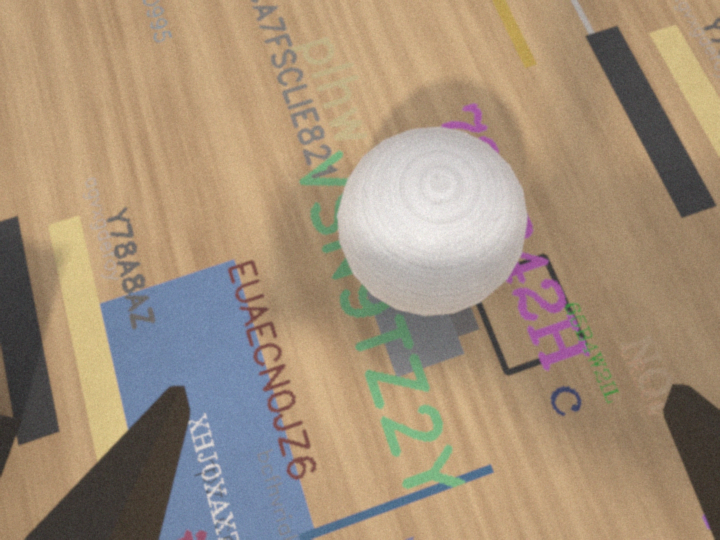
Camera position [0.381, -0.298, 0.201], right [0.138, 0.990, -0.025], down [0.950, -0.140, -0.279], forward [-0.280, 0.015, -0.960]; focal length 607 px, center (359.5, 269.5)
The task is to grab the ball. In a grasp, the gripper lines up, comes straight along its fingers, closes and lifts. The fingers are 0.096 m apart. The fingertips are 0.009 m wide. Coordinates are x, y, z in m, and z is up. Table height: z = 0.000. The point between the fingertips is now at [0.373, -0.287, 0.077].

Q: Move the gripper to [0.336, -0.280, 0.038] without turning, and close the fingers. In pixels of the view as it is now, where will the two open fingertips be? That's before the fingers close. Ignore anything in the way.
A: [245, 271] and [589, 268]

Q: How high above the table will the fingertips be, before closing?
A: 0.038 m

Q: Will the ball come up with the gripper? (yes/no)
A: no
